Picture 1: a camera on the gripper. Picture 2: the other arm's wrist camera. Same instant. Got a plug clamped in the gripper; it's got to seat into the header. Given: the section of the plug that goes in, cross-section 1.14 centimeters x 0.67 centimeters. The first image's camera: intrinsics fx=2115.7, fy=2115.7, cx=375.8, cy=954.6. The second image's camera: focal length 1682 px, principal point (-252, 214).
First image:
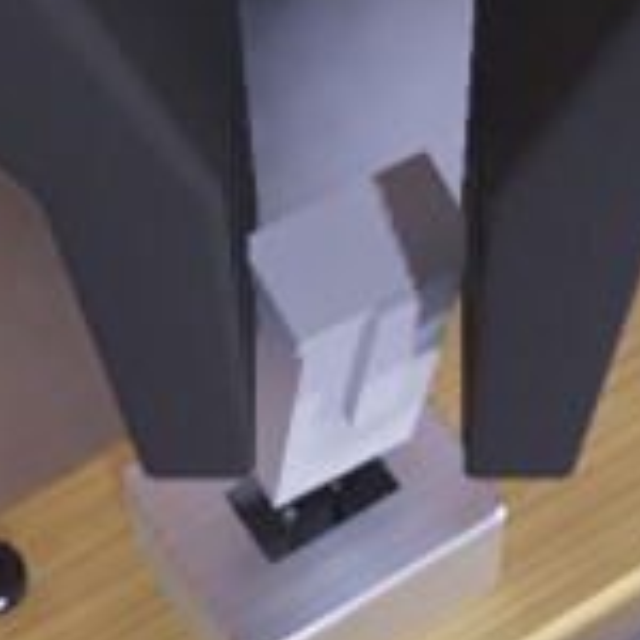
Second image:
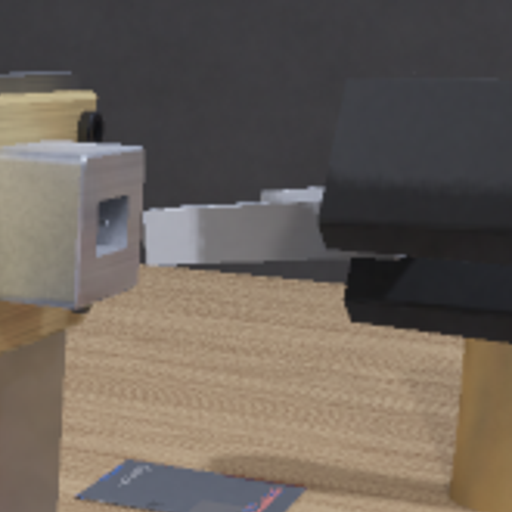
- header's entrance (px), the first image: (312, 490)
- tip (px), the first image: (319, 434)
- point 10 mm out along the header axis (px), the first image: (308, 428)
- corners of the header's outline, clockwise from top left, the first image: (222, 493), (352, 416), (402, 488), (271, 566)
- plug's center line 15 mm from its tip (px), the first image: (339, 348)
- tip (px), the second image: (160, 235)
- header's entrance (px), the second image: (112, 225)
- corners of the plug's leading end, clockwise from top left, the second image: (141, 211), (174, 207), (177, 259), (145, 265)
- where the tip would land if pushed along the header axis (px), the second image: (109, 231)
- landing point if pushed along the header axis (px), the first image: (322, 475)

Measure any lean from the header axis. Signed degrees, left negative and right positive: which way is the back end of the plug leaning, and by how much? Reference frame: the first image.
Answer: +6°

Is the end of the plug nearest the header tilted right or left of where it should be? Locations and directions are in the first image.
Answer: left

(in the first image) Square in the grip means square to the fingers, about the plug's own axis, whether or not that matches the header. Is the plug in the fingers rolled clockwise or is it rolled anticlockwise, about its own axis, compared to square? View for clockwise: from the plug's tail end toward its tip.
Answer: anticlockwise

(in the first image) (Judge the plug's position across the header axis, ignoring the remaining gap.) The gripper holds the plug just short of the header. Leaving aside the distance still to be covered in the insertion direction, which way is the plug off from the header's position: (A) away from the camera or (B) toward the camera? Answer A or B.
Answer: A

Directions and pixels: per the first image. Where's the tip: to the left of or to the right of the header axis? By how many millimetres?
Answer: 0.8 mm right

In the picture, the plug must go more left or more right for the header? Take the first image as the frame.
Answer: More left

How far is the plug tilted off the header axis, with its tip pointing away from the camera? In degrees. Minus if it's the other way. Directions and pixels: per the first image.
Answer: 6

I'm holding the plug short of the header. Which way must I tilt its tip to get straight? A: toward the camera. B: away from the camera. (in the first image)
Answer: A
